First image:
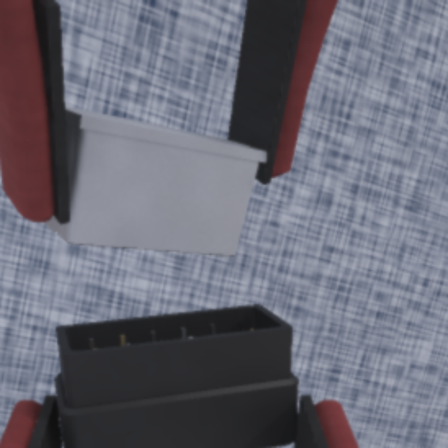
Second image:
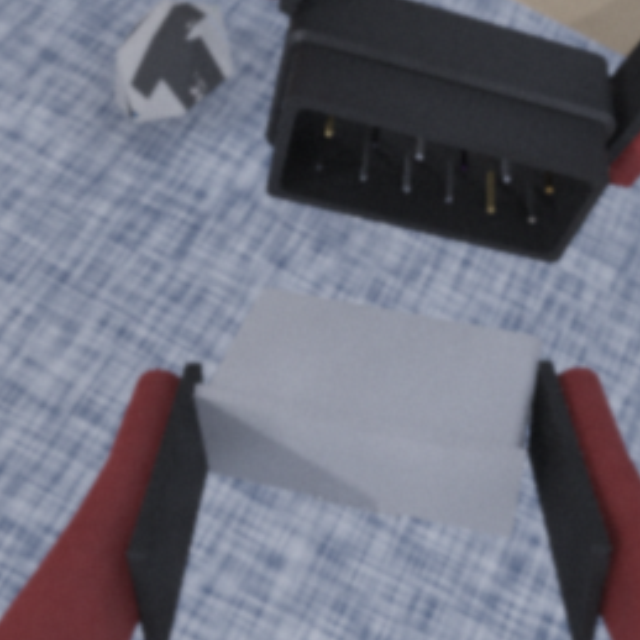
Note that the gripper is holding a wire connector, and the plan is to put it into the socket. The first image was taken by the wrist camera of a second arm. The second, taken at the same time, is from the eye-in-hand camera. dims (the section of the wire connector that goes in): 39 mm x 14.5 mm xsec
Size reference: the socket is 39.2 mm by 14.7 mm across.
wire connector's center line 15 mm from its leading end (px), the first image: (157, 165)
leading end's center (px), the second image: (397, 348)
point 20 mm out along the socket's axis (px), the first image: (166, 218)
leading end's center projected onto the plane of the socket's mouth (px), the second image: (402, 274)
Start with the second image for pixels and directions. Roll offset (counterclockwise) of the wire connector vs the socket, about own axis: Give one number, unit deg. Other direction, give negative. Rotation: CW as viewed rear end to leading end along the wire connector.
+17
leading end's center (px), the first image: (143, 240)
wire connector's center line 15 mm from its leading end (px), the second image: (368, 427)
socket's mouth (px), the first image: (171, 327)
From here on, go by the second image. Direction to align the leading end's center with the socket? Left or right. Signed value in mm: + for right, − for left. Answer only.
+3.6
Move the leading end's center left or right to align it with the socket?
right
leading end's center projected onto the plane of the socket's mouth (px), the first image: (147, 303)
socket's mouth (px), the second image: (434, 186)
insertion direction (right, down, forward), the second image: [0.05, -0.81, 0.58]
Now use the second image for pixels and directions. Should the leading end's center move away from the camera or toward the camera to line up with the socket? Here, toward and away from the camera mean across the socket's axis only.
toward
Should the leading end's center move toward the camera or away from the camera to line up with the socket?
toward
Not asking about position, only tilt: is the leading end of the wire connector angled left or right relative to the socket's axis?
right
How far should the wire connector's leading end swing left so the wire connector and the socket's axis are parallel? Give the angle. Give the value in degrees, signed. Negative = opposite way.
+11
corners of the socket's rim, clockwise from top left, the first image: (63, 327), (255, 306), (283, 326), (70, 351)
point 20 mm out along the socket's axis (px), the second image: (428, 305)
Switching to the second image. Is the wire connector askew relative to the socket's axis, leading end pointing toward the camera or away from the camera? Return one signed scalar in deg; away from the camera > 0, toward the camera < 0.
+9
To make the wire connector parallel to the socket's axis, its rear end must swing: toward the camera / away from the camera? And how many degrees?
9° away
